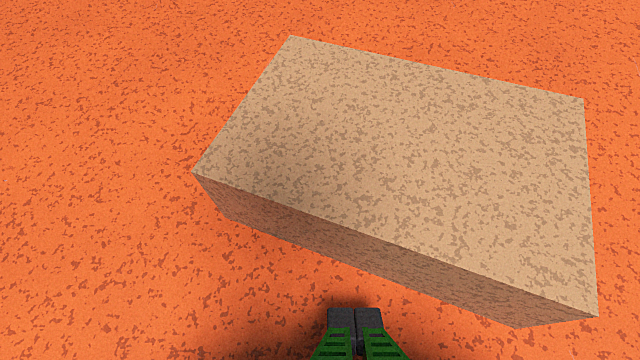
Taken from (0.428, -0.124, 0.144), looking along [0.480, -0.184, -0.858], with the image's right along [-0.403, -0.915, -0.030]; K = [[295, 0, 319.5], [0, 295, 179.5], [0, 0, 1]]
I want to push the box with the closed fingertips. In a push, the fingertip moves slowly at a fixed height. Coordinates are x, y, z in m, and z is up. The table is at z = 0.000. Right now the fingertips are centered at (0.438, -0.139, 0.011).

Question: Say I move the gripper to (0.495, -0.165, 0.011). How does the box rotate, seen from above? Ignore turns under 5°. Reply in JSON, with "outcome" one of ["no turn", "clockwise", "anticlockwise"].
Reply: {"outcome": "clockwise"}
